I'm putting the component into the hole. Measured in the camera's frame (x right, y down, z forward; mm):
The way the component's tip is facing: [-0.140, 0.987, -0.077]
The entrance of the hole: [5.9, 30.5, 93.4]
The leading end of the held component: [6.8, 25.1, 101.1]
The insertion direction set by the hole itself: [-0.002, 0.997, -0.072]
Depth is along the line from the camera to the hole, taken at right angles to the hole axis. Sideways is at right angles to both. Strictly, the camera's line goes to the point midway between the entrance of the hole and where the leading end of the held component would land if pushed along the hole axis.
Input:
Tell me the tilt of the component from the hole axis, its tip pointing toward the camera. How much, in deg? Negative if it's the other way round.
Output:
1
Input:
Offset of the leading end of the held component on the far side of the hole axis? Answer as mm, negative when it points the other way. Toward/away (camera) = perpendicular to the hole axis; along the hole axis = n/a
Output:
7.3
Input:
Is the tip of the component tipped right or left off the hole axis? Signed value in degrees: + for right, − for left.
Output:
-8
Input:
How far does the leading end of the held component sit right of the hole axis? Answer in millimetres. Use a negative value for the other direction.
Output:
0.4
